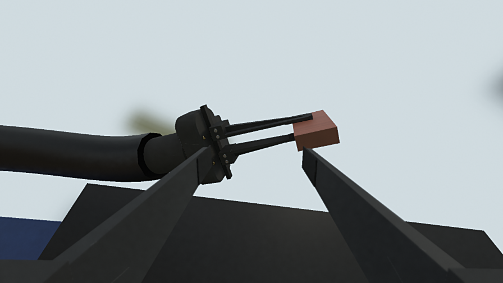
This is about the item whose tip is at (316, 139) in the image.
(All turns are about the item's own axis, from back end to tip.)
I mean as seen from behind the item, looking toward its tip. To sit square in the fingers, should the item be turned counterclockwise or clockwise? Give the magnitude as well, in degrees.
0°

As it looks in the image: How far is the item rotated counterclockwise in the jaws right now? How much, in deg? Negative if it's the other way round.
0
